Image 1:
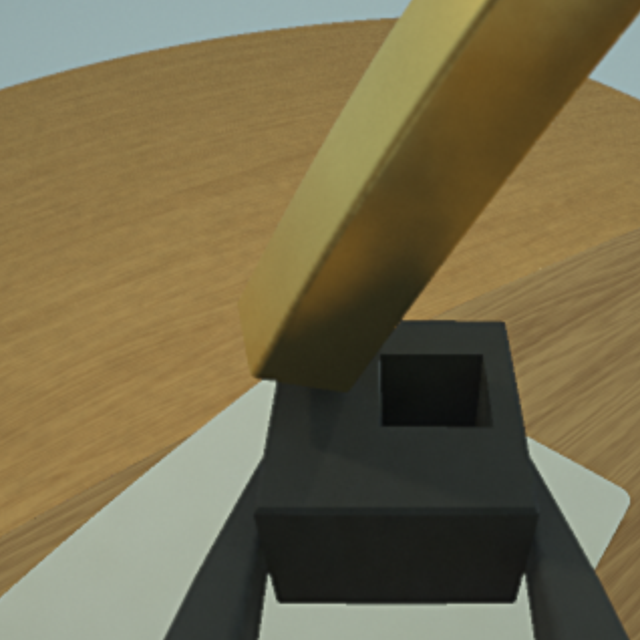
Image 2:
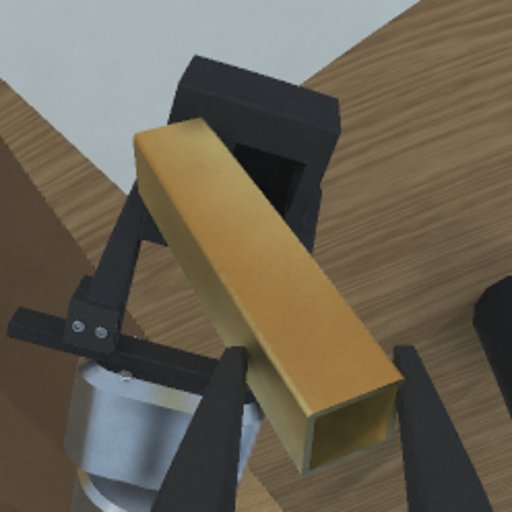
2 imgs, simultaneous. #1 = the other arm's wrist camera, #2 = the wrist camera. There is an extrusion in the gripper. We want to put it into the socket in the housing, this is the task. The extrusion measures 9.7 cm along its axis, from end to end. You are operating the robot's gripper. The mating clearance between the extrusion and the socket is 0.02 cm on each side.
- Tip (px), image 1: (293, 345)
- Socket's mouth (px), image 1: (433, 388)
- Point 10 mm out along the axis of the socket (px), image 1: (436, 346)
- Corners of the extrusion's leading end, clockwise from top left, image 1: (236, 298), (329, 317), (351, 393), (250, 378)
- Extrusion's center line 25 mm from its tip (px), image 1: (356, 242)
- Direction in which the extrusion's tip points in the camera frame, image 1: [-0.50, 0.56, 0.66]
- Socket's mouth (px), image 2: (260, 184)
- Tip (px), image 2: (171, 156)
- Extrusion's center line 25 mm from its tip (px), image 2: (204, 207)
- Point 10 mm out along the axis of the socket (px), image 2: (258, 200)
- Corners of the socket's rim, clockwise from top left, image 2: (236, 142), (306, 164), (283, 224), (216, 204)
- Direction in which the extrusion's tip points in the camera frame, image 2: [-0.47, -0.70, 0.54]
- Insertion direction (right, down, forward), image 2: [-0.01, -0.65, 0.76]
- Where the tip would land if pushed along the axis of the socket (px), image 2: (175, 146)
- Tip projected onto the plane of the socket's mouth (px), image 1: (296, 374)
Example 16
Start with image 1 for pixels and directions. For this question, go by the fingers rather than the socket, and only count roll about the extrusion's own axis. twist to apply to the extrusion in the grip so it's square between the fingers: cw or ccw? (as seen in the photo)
ccw
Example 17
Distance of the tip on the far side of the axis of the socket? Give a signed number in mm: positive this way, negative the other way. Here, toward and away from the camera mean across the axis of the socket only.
5.6
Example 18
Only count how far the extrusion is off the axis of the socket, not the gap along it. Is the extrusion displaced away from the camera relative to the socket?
Yes
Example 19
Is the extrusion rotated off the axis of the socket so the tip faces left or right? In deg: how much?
30° left
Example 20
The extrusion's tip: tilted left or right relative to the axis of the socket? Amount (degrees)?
30° left
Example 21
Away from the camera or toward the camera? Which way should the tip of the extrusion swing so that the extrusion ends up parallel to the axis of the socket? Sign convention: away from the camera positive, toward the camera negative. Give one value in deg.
-3
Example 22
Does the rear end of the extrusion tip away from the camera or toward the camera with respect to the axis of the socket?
Toward
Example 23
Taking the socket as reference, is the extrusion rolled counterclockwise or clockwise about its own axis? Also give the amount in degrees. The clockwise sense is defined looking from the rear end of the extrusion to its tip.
18° counterclockwise
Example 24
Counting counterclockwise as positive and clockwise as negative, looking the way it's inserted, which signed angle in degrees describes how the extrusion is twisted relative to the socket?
18°
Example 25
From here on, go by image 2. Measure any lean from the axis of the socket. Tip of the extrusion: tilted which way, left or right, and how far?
30° to the left
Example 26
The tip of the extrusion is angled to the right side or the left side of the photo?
It is angled to the left side.
